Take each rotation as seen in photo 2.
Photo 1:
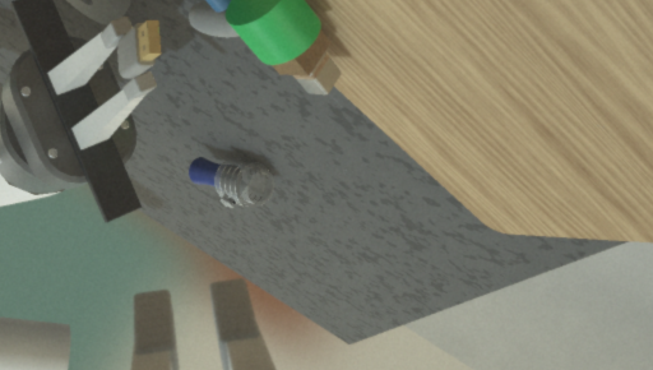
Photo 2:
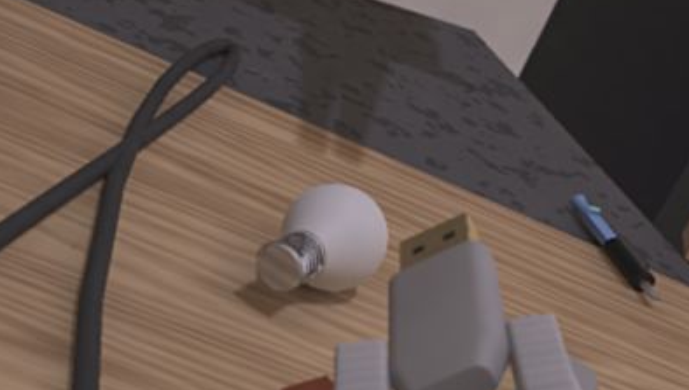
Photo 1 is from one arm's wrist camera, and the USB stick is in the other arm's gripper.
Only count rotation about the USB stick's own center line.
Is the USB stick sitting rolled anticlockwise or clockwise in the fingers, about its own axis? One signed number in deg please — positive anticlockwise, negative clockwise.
19
